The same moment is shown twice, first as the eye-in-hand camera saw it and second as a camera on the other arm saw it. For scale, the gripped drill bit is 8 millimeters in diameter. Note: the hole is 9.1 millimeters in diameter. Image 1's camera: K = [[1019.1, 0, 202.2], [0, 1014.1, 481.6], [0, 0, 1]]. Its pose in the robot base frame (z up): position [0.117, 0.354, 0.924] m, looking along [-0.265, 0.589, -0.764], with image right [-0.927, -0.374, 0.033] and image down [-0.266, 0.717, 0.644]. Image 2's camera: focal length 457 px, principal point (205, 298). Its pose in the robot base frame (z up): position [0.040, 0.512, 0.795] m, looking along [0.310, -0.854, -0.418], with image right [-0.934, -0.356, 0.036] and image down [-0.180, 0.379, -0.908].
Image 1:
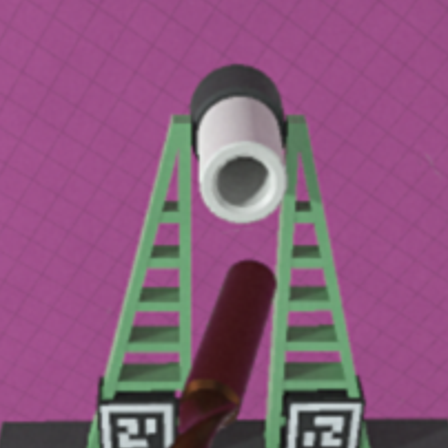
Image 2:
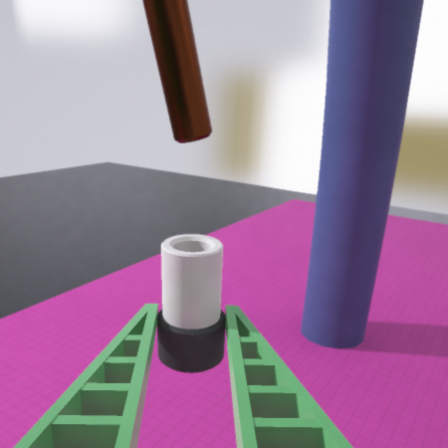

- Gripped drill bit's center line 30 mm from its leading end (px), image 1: (212, 396)
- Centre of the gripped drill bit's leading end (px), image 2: (194, 139)
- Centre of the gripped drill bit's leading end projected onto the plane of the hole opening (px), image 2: (192, 249)
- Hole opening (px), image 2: (192, 243)
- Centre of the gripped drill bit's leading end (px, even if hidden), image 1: (251, 280)
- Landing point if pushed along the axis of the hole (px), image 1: (244, 206)
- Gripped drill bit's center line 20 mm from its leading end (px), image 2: (170, 28)
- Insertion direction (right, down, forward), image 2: [-0.02, 0.89, 0.45]
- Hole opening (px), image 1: (243, 184)
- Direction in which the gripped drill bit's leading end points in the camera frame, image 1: [0.21, -0.66, 0.73]
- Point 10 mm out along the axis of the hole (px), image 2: (192, 201)
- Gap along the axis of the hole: 24.0 mm
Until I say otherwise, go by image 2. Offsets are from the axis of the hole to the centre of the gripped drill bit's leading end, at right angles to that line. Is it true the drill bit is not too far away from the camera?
Yes
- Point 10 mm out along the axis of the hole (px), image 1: (247, 212)
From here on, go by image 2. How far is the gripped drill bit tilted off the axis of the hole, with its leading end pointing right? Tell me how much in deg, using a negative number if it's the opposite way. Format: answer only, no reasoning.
13.1
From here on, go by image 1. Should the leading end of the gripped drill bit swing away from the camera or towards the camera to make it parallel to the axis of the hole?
Towards
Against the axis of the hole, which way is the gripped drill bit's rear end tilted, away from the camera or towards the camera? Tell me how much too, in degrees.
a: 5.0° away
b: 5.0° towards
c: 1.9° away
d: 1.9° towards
d
